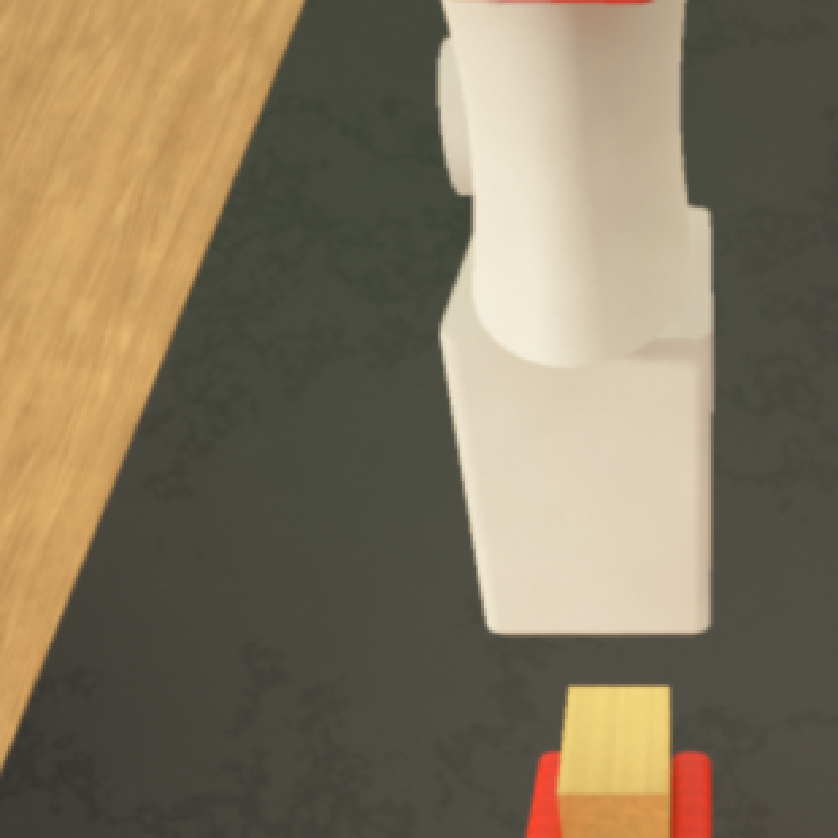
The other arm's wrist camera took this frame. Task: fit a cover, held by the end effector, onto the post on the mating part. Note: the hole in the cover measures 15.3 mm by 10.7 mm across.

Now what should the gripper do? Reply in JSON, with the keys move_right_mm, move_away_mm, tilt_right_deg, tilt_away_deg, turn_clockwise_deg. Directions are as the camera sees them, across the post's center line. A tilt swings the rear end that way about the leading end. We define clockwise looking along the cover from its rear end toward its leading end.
{"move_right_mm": -0.2, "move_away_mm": 0.0, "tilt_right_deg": 0, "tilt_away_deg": 0, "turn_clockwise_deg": 0}

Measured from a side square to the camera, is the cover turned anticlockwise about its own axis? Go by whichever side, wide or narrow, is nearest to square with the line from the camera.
no

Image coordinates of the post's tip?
(615, 737)

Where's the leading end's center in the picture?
(605, 552)

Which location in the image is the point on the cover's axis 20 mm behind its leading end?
(589, 306)

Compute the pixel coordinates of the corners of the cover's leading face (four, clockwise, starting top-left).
(517, 482), (708, 482), (709, 635), (485, 636)

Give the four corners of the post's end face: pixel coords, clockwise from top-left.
(569, 686), (669, 686), (666, 793), (556, 793)

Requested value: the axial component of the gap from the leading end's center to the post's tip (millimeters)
20.3 mm

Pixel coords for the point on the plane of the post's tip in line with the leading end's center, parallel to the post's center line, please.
(617, 737)
